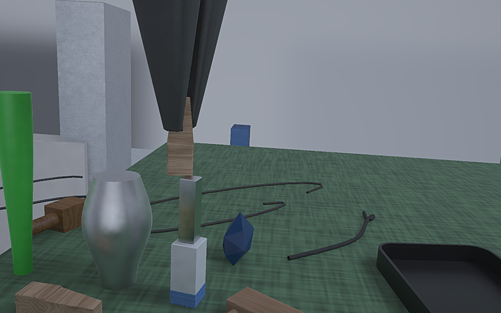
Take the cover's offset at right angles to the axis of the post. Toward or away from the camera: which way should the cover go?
Toward the camera

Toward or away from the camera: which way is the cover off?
Away from the camera

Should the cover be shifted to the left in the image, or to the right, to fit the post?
It should be shifted to the right.
